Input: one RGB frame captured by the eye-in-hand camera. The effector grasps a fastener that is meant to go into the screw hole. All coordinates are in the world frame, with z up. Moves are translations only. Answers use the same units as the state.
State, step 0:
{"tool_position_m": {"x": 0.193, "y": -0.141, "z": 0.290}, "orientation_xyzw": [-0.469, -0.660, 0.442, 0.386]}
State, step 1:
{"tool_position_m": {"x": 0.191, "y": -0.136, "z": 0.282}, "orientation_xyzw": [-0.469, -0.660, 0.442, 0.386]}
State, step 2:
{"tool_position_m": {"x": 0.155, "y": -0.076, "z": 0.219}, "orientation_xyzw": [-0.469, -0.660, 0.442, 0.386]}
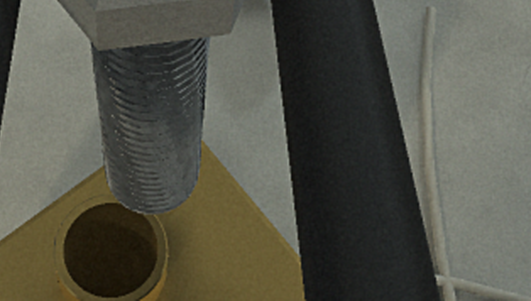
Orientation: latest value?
[-0.469, -0.660, 0.442, 0.386]
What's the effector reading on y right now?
-0.076
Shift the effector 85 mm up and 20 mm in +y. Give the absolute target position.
{"x": 0.155, "y": -0.056, "z": 0.304}
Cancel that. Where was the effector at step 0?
{"x": 0.193, "y": -0.141, "z": 0.290}
